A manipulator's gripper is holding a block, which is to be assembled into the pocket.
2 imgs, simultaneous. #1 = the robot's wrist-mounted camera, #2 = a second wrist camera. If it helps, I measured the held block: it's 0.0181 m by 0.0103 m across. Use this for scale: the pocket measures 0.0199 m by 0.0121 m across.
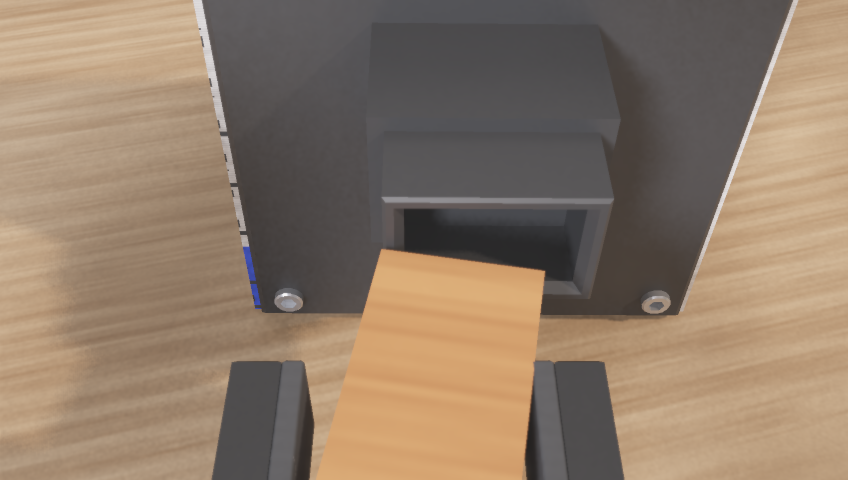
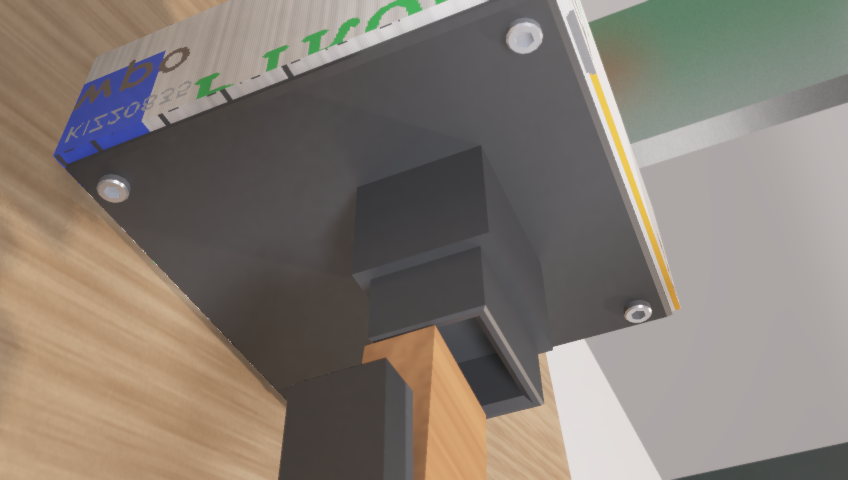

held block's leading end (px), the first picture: [461, 285]
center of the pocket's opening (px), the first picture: [492, 253]
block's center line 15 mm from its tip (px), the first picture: [440, 395]
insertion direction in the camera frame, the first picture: [0.00, -0.73, 0.68]
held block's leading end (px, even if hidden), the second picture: [427, 378]
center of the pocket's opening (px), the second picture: [460, 375]
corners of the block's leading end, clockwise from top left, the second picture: [371, 344], [432, 326], [479, 409], [422, 425]
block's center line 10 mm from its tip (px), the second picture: [423, 433]
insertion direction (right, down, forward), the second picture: [-0.01, -0.71, 0.71]
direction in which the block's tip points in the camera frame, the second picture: [0.06, -0.58, 0.81]
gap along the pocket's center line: 1.7 mm
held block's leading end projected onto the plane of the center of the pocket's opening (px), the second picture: [426, 368]
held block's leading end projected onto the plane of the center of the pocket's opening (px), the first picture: [460, 274]
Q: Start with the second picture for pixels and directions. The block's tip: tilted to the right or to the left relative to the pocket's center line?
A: right
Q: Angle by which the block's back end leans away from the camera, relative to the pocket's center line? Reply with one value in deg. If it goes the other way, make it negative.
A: -10
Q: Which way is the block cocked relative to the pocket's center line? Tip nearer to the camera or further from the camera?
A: further
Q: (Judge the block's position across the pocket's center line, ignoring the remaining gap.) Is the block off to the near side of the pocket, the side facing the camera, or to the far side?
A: near
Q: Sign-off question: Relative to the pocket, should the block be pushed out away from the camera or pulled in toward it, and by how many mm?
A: Out away from the camera, 1.8 mm
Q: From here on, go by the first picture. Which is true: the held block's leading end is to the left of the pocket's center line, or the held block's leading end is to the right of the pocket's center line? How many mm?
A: left, 3.7 mm
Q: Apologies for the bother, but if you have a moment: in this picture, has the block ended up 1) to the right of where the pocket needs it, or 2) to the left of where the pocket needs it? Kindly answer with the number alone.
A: 2
